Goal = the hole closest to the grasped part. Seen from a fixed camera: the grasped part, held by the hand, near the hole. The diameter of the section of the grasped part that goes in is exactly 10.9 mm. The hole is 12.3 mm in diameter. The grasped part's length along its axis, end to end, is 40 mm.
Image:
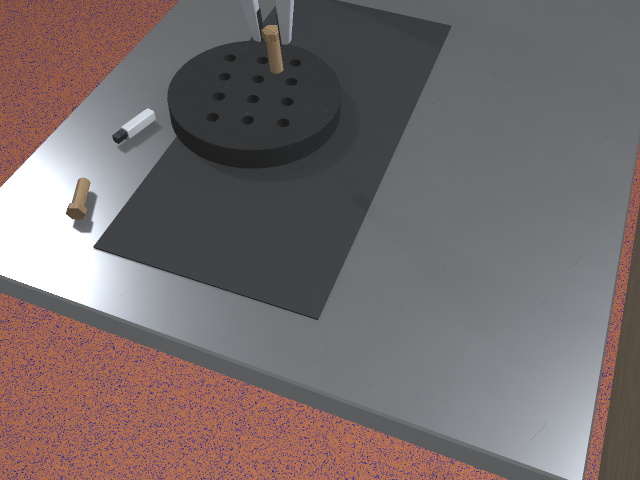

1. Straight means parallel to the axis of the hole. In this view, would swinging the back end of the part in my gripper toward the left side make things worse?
Yes
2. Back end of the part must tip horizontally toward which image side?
Right
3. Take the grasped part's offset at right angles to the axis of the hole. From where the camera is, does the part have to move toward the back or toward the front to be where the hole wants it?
back
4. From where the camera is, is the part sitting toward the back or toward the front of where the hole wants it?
front
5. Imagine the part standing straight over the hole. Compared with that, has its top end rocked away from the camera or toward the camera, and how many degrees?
Away from the camera, 3 degrees.
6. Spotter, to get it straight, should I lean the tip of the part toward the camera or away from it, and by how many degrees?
Away from the camera, 3°
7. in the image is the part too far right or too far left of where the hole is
too far left
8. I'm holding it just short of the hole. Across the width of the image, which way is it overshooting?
To the left.
